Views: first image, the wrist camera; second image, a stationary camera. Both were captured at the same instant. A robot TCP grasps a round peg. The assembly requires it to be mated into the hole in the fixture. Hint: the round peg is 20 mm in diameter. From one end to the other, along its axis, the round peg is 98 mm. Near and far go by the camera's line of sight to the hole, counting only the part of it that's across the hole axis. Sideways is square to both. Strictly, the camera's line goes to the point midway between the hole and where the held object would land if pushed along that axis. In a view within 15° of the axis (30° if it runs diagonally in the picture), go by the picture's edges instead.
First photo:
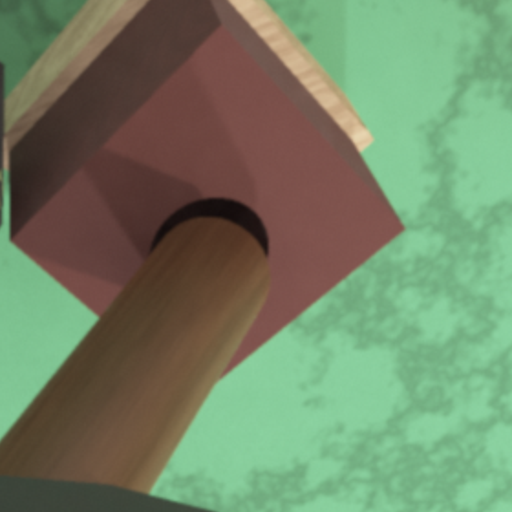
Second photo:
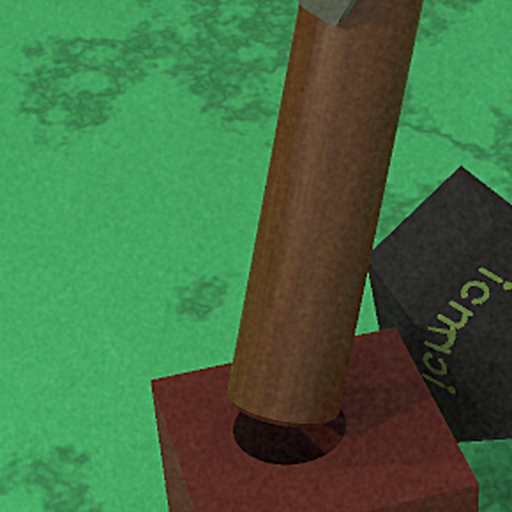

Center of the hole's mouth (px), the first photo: [208, 254]
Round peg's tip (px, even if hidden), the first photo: [213, 272]
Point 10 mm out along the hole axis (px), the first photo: [217, 283]
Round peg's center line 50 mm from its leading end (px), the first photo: [103, 428]
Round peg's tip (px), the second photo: [281, 408]
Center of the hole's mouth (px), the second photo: [289, 426]
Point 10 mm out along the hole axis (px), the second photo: [286, 383]
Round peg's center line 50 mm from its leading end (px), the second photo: [335, 132]
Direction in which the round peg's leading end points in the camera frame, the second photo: [-0.21, 0.93, 0.29]
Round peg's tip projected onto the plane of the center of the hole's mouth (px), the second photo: [283, 425]
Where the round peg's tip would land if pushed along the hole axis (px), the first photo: [209, 261]
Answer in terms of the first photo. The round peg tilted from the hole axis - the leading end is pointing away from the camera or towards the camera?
Away
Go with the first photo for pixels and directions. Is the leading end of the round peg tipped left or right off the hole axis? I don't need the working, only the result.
Right
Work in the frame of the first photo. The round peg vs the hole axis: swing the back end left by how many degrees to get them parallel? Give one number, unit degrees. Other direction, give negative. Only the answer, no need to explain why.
-23
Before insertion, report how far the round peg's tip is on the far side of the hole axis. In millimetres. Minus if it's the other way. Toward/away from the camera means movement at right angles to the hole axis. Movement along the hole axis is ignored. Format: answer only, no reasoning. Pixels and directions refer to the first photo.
1.2
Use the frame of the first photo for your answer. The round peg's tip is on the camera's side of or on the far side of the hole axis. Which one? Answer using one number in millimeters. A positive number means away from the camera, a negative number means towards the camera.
1.2
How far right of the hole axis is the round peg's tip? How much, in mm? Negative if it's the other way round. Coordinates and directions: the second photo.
-1.2
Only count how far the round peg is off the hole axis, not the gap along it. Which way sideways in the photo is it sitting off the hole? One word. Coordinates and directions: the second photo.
left
